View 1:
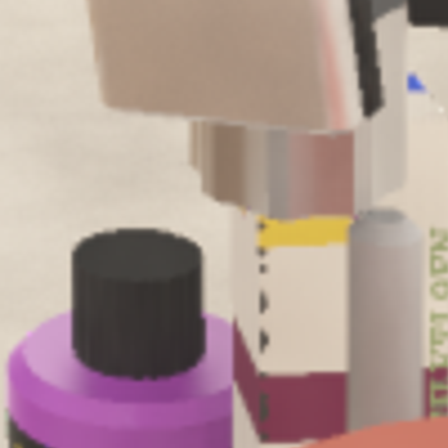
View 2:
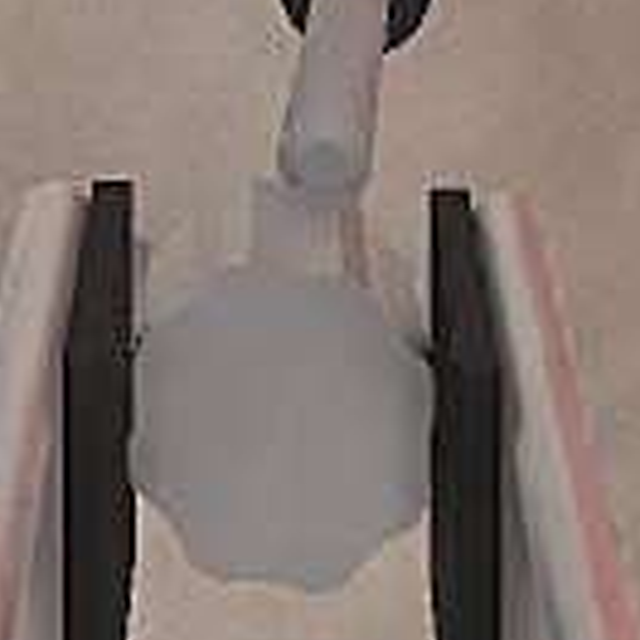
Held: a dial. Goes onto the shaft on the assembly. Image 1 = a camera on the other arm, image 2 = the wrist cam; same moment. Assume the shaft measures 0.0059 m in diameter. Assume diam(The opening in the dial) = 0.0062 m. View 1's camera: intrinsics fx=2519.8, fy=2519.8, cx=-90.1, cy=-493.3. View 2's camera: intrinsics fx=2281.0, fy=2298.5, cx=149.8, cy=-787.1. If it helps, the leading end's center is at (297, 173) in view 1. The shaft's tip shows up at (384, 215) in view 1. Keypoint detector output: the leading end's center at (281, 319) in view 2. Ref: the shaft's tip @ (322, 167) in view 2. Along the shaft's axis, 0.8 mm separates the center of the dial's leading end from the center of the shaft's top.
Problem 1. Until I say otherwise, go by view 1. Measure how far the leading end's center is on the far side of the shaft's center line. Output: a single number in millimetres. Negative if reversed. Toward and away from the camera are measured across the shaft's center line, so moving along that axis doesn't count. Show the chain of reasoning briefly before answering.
View 1: leading end at (297, 173), shaft at (384, 215)
View 2: leading end at (281, 319), shaft at (322, 167)
Let g be the gap along the axis, d the offset away from view 1's camera, and s the offset to the right in view 1
s ≈ -6.9 mm
In view 1 it looks 3.0 mm out along the axis: 0.93 g + 0.37 d + 0.01 s = 3.0
In view 2 it looks -0.9 mm across the axis (right is positive): -0.81 d - 0.58 s = -0.9
Solving: g = 0.9 mm, d = 6.1 mm
Final answer: +6.1

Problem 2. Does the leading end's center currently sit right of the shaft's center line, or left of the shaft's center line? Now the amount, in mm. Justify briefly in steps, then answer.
Leading end at (297, 173), shaft at (384, 215)
Gap along the axis ≈ 0.8 mm
Pushed straight on, it lands at (297, 183)
Its miss has a component of 87.0 px left
Scale that way ≈ 12.69 px/mm
Offset = 87.0 / 12.69 = 6.9 mm
Final answer: 6.9 mm left

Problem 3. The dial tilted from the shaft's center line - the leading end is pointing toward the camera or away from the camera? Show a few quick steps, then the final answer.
If it were straight, the dial would be seen about 69° from end-on
It's seen about 64° from end-on
Its back end leans 69 - 64 = 5° toward the camera, so its leading end points away from the camera
Final answer: Away
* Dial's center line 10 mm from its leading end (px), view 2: (281, 385)
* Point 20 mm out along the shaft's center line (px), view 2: (300, 298)
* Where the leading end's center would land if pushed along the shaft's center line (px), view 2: (282, 313)

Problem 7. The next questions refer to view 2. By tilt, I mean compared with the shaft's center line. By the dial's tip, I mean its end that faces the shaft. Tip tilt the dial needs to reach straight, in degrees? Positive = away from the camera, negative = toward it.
-3°
